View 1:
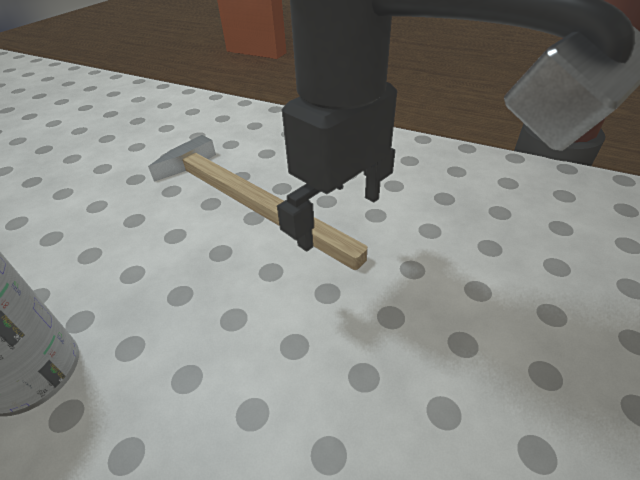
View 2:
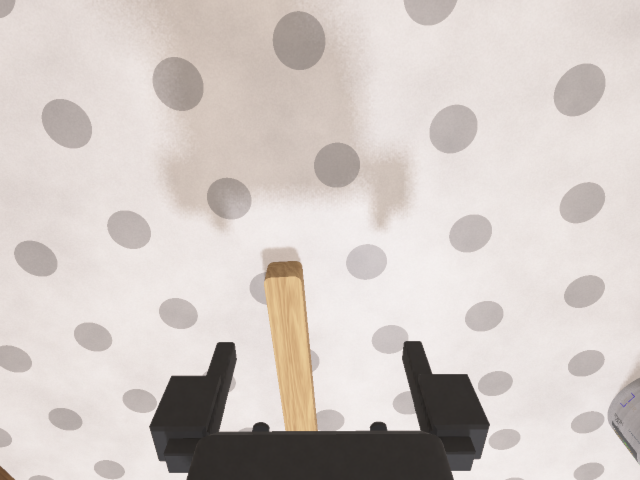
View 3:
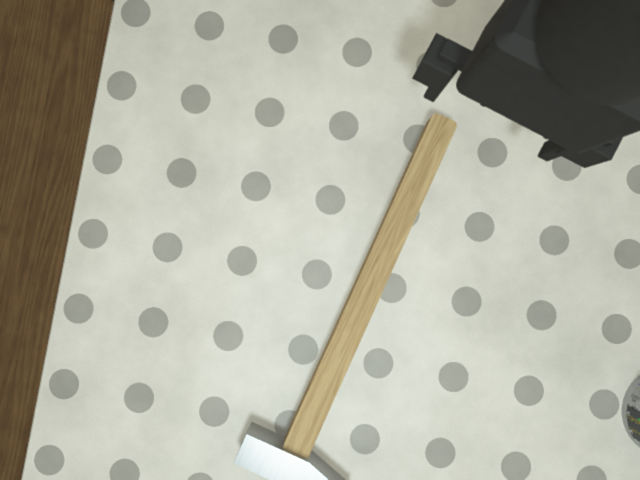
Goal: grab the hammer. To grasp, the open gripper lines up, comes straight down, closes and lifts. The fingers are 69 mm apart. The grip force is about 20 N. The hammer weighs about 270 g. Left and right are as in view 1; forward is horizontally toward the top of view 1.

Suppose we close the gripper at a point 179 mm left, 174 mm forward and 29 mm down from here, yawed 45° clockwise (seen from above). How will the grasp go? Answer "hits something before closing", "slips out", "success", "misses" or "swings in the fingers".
misses
